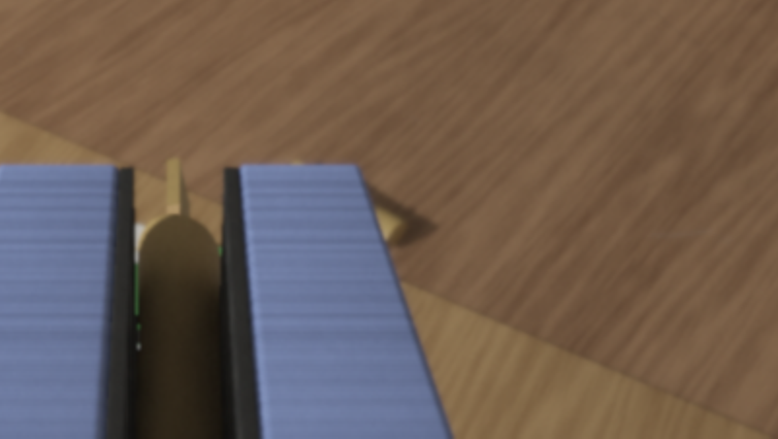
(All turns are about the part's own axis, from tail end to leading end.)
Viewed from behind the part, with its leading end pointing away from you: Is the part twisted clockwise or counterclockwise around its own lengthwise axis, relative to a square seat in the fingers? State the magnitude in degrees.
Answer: 11 degrees counterclockwise
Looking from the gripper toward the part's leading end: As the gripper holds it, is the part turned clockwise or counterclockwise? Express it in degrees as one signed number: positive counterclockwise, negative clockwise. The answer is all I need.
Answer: 11
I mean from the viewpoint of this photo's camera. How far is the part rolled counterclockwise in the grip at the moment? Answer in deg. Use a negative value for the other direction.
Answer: 11
